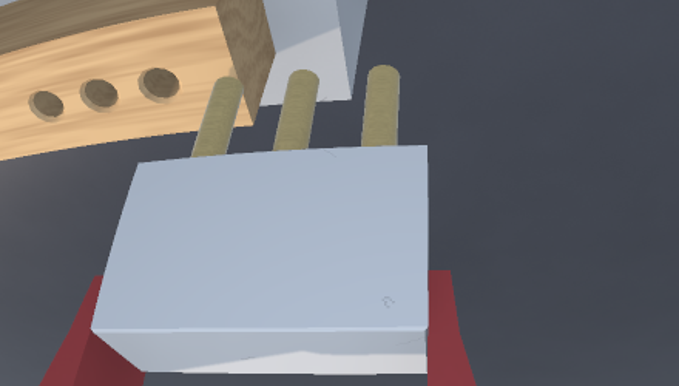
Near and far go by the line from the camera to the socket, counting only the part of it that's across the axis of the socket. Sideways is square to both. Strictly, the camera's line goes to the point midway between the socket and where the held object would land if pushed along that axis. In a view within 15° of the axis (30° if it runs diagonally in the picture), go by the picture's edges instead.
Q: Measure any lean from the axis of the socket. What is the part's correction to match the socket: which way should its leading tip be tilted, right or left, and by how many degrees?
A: Right, 2 degrees
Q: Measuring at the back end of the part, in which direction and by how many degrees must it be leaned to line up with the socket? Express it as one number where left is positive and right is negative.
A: +2°
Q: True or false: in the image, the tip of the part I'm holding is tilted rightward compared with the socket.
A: False
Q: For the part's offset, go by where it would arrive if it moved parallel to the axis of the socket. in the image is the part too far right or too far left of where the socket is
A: too far right
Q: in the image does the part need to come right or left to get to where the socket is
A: left
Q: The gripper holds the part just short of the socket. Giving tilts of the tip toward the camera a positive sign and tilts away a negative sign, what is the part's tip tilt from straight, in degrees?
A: +2°
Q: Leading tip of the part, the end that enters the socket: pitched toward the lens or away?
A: Toward the lens
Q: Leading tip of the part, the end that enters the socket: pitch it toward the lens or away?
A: Away
